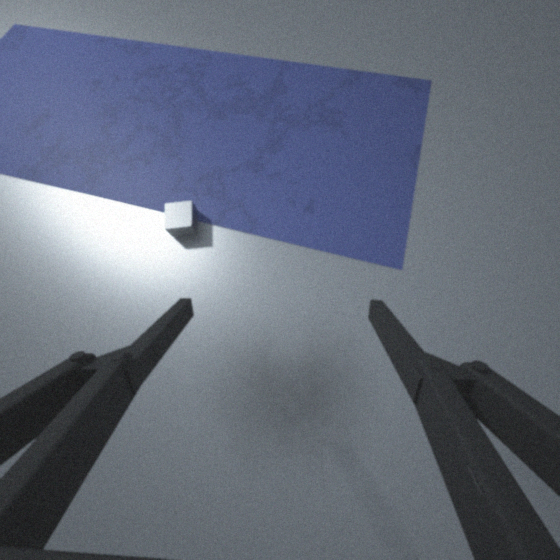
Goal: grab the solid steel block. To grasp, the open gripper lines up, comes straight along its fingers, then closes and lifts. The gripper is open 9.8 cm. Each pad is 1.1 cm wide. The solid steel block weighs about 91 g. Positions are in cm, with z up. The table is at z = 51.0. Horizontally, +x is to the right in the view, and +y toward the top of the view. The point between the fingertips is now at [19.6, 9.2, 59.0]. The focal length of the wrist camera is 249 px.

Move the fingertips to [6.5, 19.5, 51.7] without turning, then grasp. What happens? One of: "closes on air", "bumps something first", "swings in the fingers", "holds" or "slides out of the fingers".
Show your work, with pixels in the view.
Open fingertips: [103, 222] and [199, 221]
Their height above the table: 0.7 cm
Way in: clear.
The fingers overlap it by 1.6 cm from their tips.
Width at the pads: 2.6 cm
Once gripped, the pads press on it head-on.
Weight: about 91 g
Center of mass: [181, 219]
The pads can hold that.
Answer: holds
